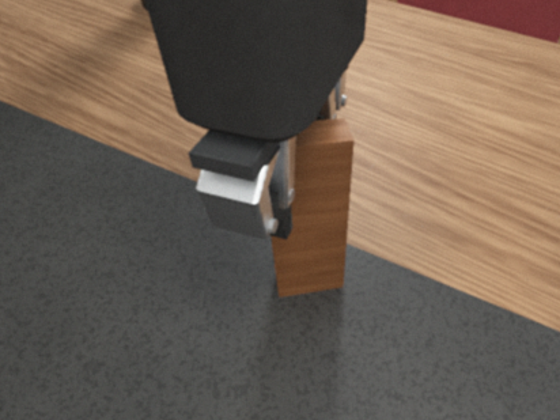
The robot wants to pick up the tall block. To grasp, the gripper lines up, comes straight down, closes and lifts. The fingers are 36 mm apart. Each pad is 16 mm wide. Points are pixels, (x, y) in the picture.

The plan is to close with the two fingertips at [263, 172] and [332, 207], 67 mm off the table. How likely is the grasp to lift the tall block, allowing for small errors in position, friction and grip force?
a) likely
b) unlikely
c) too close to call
c
